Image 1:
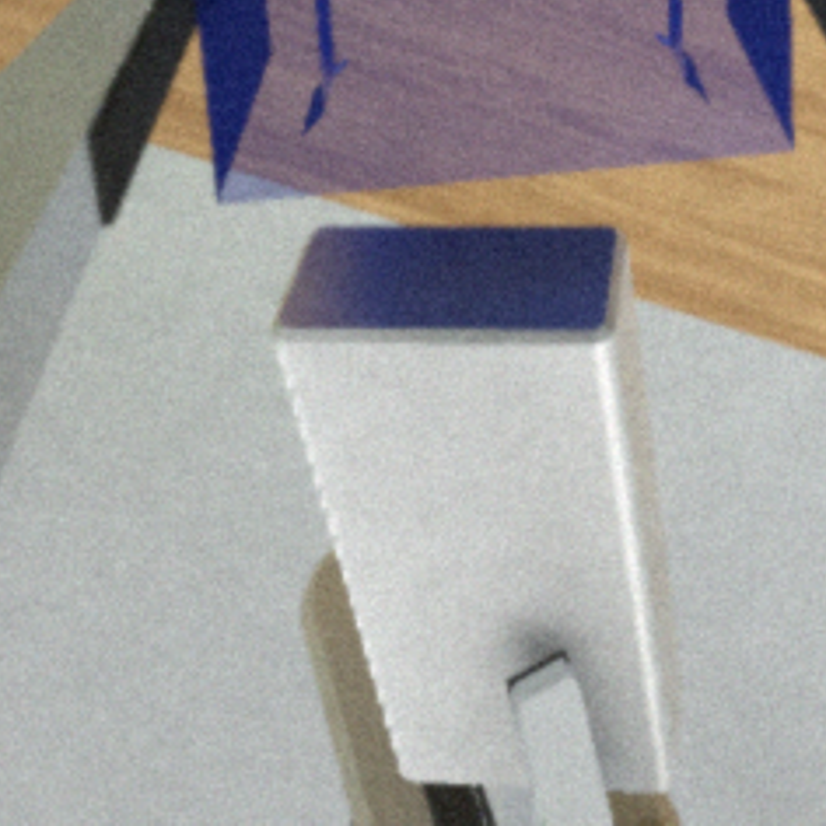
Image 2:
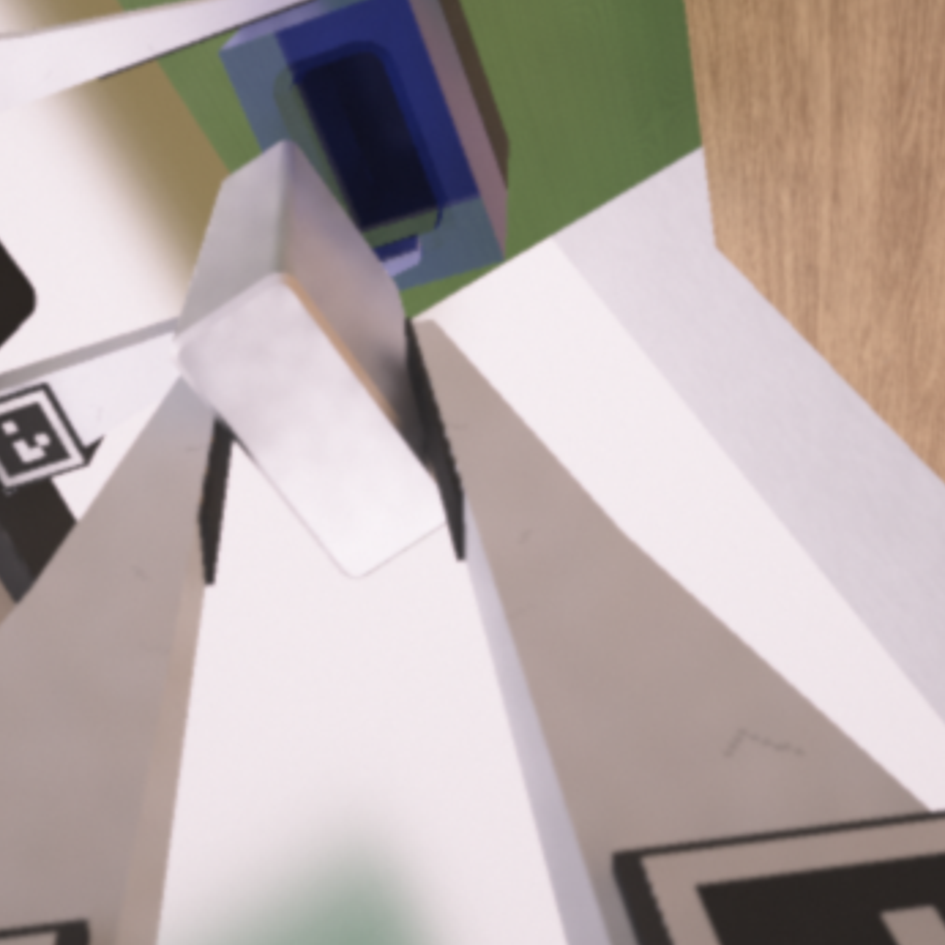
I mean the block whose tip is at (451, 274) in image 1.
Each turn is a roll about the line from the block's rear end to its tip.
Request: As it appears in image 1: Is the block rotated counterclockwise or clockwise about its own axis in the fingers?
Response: Clockwise
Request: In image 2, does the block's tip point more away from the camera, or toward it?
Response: Away
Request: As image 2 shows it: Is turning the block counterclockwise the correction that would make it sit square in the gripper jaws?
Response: No
